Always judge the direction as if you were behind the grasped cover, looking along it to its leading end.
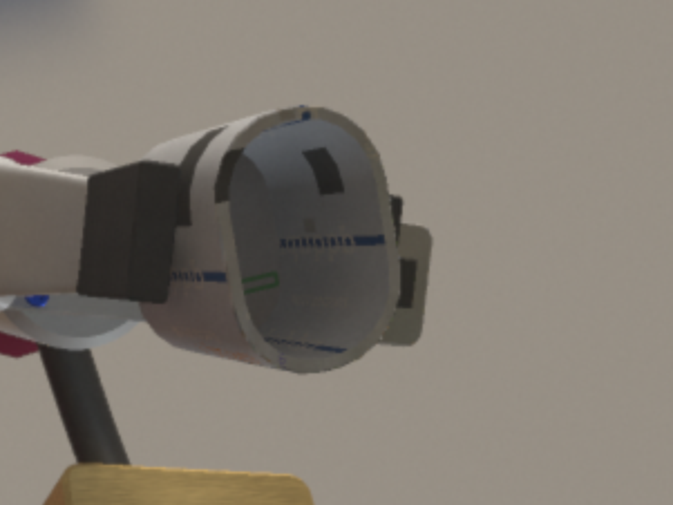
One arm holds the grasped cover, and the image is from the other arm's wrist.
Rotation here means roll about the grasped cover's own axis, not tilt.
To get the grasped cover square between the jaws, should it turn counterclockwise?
yes

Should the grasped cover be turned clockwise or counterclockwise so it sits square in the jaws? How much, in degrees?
counterclockwise, 18 degrees

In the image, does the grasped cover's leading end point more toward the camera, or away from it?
toward
